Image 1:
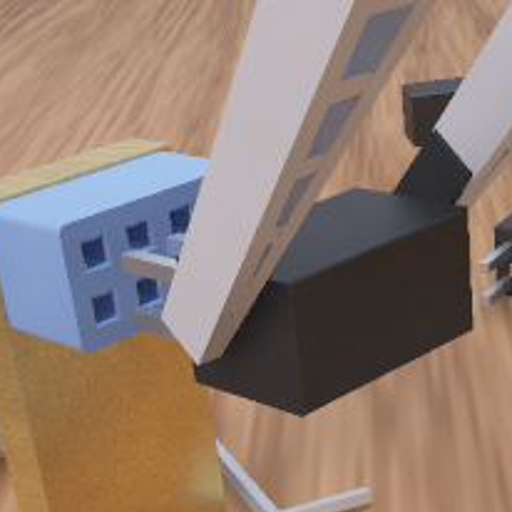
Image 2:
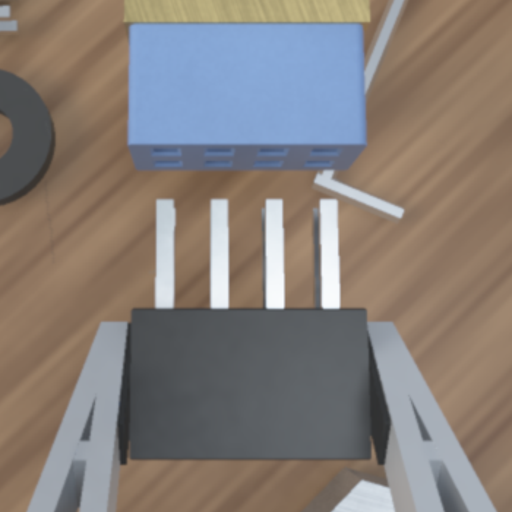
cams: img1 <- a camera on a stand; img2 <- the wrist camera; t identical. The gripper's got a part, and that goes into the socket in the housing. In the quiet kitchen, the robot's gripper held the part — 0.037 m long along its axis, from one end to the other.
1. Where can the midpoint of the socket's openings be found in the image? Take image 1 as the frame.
(166, 256)

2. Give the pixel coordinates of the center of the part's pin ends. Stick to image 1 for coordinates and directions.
(199, 262)

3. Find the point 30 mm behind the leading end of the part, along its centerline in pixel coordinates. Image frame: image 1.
(351, 299)

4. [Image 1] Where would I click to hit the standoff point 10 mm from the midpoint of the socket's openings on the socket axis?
(211, 267)

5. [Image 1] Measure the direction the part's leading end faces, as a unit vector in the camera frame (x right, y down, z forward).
[-0.72, -0.30, 0.63]

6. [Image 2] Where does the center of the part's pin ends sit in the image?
(244, 205)

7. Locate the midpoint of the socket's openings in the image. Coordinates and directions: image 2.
(244, 158)

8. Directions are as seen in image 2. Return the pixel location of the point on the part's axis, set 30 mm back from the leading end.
(246, 407)

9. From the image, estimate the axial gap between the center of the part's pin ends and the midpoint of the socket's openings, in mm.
7 mm

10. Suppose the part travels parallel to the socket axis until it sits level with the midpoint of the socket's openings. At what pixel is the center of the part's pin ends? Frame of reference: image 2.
(244, 157)

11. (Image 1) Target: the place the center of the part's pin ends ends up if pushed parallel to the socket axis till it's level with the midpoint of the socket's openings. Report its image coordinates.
(165, 254)

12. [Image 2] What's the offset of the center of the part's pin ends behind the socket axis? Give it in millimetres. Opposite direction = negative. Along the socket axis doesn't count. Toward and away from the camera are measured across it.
0

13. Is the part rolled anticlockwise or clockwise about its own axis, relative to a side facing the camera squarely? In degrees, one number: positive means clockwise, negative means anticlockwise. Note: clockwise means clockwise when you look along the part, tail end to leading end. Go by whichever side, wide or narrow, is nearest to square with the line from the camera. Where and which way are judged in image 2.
+3
